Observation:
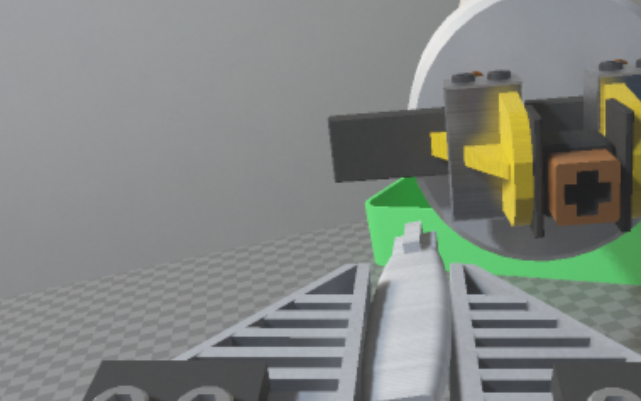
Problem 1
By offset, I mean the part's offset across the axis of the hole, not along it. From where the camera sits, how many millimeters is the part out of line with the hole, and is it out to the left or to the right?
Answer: 31.4 mm, to the left
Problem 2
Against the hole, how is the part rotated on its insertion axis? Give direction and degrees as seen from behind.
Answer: Anticlockwise 5.6°
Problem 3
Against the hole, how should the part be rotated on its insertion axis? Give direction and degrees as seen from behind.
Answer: Clockwise 5.6°
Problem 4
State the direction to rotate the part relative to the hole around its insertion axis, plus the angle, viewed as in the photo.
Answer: clockwise, 5.6°
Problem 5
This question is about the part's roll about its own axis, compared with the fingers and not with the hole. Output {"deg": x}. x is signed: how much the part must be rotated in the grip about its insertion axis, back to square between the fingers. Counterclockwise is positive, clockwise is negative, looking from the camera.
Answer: {"deg": -10.3}
